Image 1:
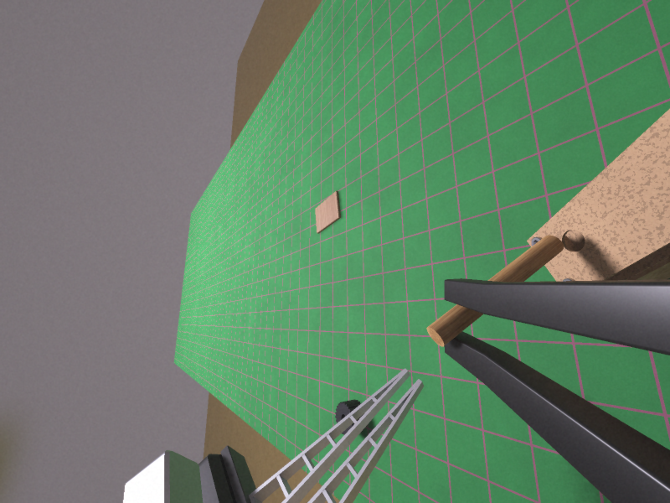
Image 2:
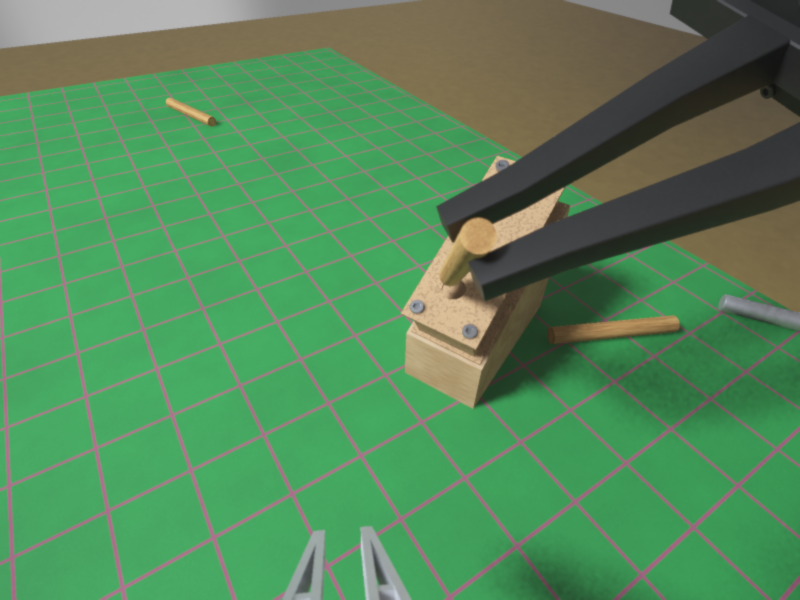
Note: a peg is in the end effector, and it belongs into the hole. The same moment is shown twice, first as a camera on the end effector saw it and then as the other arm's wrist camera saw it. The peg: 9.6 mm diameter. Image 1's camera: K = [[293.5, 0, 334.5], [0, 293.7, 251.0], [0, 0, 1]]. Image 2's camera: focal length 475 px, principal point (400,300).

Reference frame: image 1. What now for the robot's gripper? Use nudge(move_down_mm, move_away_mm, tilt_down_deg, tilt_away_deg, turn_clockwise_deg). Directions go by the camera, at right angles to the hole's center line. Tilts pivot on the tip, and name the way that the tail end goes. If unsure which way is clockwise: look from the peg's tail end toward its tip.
nudge(0.0, 0.2, -24, -1, 0)
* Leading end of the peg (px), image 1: (552,243)
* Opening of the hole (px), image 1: (572,240)
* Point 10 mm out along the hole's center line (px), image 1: (556,243)
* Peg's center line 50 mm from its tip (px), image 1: (478,302)
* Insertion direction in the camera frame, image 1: [0.97, -0.13, 0.22]
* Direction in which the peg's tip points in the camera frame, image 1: [0.82, -0.52, 0.23]
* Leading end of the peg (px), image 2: (450,275)
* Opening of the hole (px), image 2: (453,288)
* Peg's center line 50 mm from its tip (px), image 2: (466,253)
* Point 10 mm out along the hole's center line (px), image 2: (451,278)
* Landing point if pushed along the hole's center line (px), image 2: (454,288)
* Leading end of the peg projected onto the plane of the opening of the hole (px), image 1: (573,240)

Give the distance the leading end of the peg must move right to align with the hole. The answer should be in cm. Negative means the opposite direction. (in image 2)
-0.02
